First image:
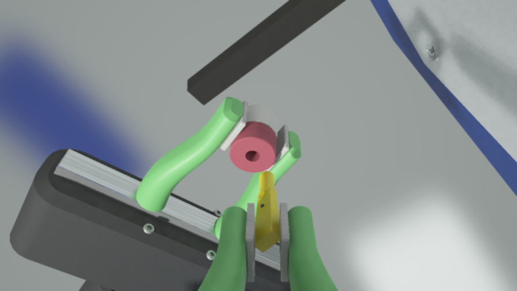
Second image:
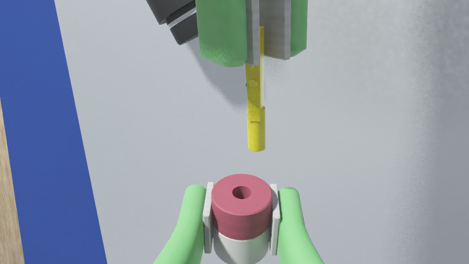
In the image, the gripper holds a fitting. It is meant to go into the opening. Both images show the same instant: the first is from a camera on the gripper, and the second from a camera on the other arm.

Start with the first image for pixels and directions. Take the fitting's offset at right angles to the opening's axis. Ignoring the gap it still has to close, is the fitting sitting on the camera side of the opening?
Yes
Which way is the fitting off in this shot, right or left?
It's off to the right.
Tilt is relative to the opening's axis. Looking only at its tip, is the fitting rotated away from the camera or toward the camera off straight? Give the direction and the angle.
Away from the camera, 10°
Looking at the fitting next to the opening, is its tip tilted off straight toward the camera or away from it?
Its tip is tilted off away from the camera.
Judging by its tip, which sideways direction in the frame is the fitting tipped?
Left
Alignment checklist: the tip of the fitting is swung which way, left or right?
left
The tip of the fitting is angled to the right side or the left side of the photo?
It is angled to the left side.
